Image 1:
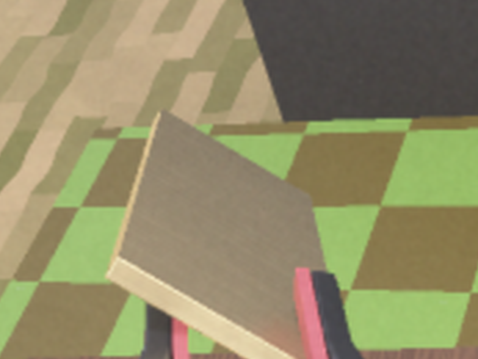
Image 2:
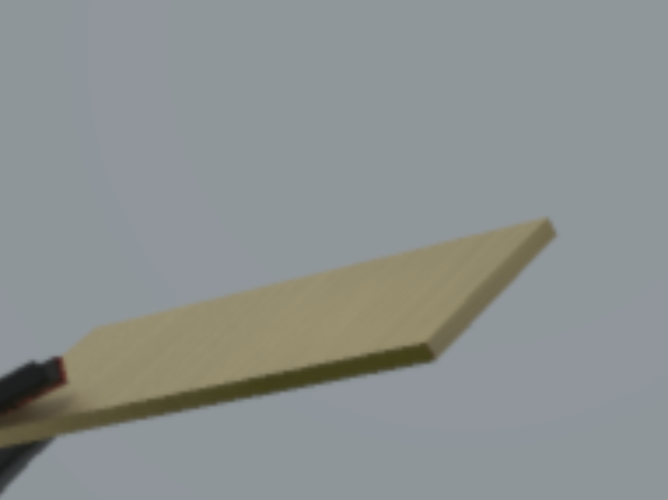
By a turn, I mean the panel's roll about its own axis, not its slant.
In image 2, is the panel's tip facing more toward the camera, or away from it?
Toward
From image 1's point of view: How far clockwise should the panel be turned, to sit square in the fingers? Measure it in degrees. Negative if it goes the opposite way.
-31
